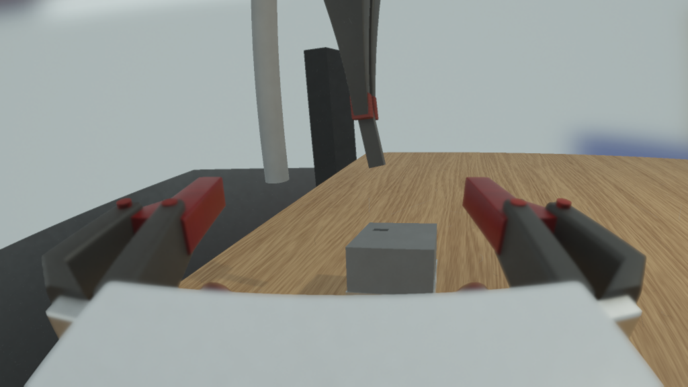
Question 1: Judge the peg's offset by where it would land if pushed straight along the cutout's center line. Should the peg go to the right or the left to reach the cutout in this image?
The right

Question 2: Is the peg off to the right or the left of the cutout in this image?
The left

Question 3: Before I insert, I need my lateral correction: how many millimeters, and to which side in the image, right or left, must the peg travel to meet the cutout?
1.2 mm, right

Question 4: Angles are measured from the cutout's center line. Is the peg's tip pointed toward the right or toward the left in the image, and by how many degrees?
Toward the right, 11°

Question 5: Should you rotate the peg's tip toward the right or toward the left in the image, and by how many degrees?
Toward the left, 11°

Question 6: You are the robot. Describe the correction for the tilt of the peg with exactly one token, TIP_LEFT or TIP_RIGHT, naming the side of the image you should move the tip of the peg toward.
TIP_LEFT
